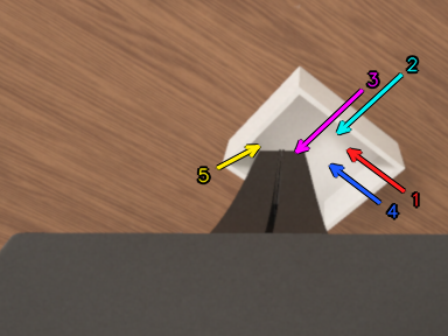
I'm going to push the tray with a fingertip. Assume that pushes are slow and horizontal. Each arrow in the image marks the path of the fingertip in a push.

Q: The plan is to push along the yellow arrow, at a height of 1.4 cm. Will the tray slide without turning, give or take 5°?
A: No
